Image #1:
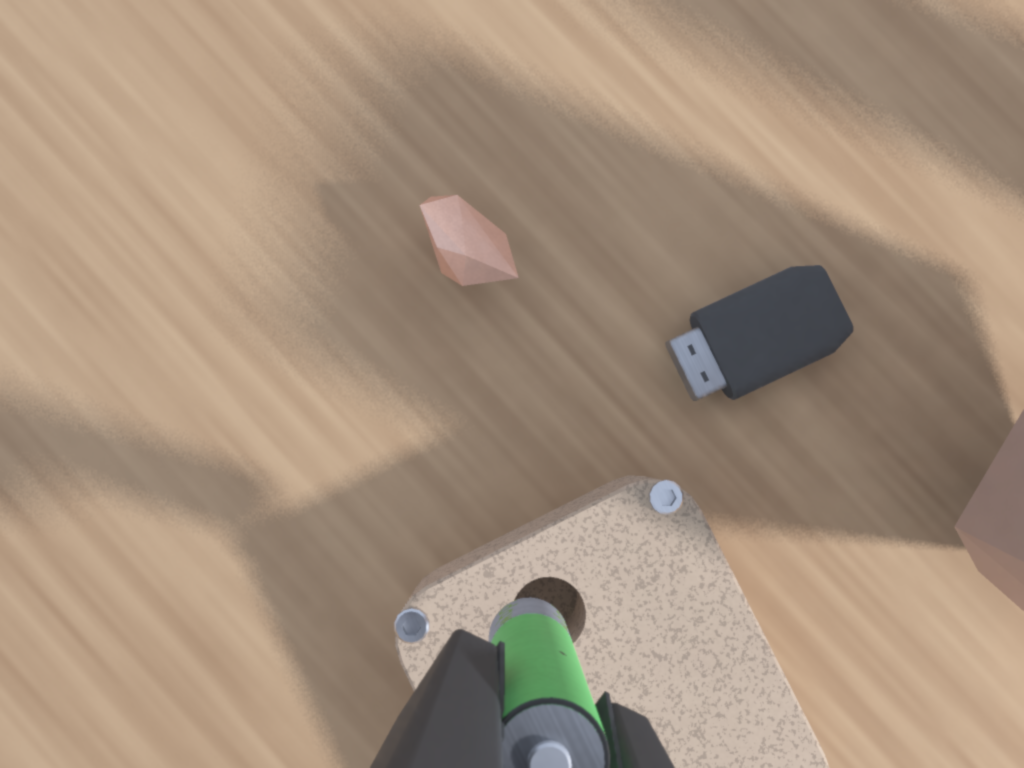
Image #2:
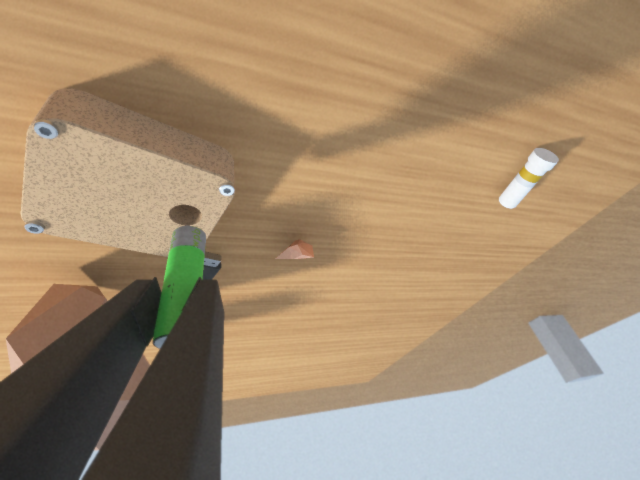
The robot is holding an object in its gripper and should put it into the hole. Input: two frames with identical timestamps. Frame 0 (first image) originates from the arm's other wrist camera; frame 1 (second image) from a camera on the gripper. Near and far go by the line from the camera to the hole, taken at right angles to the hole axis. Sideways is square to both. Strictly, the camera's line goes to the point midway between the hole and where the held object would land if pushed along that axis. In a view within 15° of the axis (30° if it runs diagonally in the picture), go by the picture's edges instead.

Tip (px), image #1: (528, 637)
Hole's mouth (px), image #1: (548, 614)
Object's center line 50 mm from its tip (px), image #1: (548, 761)
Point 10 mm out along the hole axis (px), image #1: (551, 626)
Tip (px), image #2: (189, 235)
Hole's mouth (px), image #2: (185, 215)
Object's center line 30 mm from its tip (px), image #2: (181, 293)
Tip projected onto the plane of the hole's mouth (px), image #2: (191, 210)
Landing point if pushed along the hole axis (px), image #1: (525, 618)
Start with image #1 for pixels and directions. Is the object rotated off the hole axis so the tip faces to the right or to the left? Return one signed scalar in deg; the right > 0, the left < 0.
-1
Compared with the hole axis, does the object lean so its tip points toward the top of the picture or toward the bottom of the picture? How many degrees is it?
Up, 2°
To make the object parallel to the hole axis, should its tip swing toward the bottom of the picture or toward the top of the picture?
Down
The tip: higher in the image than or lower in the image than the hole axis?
Lower
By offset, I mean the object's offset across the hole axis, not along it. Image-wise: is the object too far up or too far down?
Too far down
